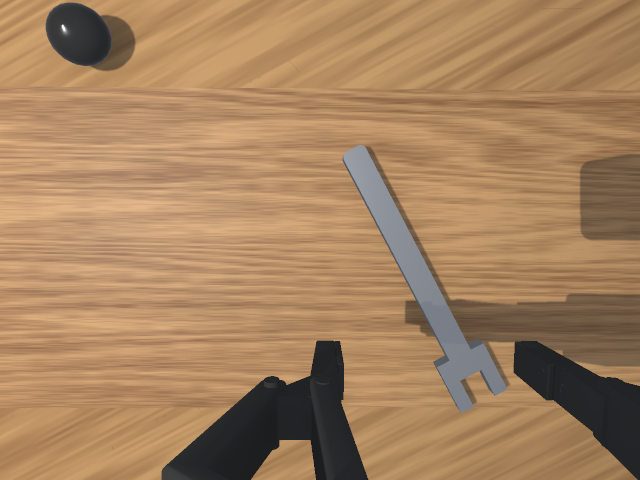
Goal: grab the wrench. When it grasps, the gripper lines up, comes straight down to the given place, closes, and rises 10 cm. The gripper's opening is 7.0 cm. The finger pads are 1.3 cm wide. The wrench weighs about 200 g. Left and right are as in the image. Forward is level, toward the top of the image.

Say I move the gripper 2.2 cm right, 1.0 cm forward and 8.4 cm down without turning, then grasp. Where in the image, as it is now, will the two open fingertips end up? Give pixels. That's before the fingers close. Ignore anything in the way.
(367, 287) and (481, 287)

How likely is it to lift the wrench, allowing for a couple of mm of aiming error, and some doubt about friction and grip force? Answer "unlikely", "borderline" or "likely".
borderline

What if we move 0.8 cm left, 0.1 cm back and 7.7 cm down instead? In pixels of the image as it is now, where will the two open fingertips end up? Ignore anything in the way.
(318, 308) and (435, 309)

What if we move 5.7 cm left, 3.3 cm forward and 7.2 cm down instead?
(234, 252) and (355, 253)
